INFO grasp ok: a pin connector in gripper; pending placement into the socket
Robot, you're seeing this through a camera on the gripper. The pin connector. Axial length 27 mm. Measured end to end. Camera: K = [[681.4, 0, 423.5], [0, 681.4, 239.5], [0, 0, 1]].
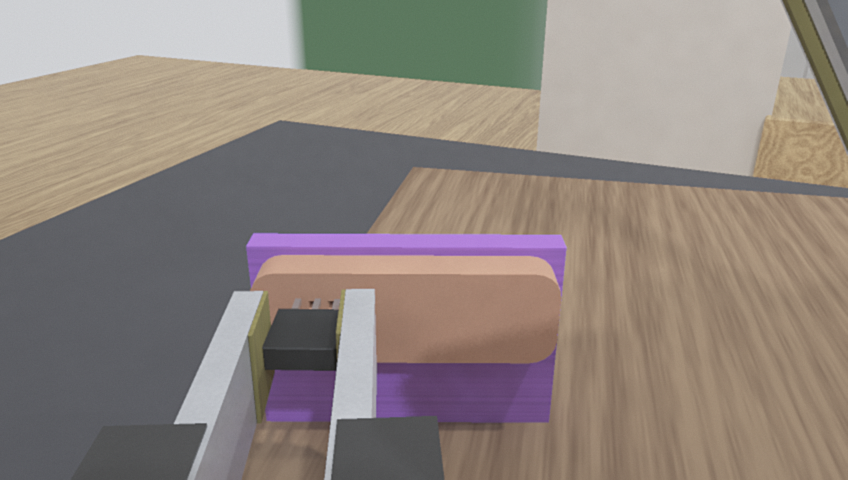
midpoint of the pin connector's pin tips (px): (318, 301)
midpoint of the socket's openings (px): (332, 305)
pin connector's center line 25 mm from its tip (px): (300, 355)
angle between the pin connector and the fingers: 5°
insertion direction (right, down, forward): [0.00, -0.42, 0.91]
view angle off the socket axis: 31°
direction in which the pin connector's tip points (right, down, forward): [0.02, -0.41, 0.91]
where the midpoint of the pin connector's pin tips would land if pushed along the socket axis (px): (319, 297)
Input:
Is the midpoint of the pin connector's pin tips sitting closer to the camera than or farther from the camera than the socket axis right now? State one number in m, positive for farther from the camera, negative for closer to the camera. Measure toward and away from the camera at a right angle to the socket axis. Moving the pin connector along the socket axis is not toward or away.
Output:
-0.0013
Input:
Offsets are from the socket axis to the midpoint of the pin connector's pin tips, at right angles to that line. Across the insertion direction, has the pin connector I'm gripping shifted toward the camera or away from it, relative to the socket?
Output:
It has shifted toward the camera.
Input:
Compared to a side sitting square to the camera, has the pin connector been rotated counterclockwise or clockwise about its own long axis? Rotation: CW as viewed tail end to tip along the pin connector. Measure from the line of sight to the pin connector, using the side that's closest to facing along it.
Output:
counterclockwise
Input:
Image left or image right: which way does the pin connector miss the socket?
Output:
Image left
